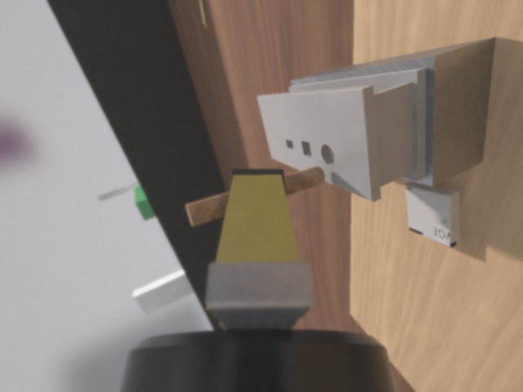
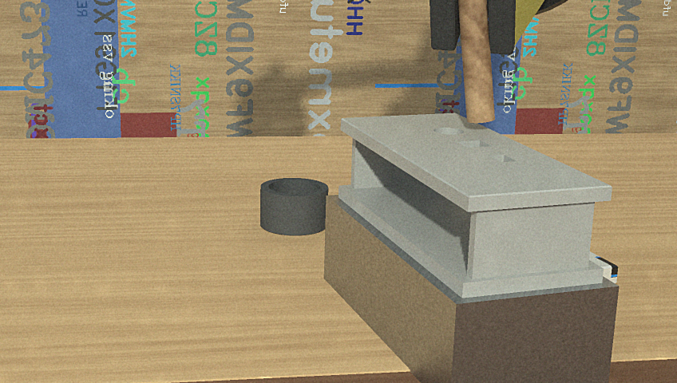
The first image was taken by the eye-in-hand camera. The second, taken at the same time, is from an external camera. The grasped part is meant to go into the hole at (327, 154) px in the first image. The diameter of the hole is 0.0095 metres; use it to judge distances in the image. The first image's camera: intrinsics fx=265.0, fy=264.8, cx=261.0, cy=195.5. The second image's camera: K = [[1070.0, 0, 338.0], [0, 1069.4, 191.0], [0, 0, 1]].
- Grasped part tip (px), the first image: (318, 175)
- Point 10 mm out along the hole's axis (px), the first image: (308, 162)
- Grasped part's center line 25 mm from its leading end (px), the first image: (271, 189)
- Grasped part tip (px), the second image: (480, 120)
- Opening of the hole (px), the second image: (448, 131)
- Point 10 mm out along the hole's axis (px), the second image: (450, 99)
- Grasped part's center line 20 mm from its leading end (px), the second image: (476, 56)
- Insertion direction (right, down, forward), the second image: [-0.03, 0.96, 0.28]
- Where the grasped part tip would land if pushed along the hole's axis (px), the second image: (480, 132)
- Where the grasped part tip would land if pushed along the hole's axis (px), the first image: (325, 172)
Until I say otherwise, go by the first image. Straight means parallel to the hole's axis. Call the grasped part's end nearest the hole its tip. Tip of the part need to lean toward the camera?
Yes
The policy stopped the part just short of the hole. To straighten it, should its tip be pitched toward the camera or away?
Its tip should be pitched toward the camera.
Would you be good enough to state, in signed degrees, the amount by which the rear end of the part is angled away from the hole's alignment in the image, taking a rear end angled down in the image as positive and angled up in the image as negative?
-5°
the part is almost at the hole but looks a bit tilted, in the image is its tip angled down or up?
its tip is angled down.
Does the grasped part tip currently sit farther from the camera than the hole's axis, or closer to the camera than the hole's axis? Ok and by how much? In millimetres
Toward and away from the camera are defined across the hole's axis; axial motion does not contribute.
6.9 mm farther
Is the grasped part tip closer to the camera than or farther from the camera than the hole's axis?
Farther
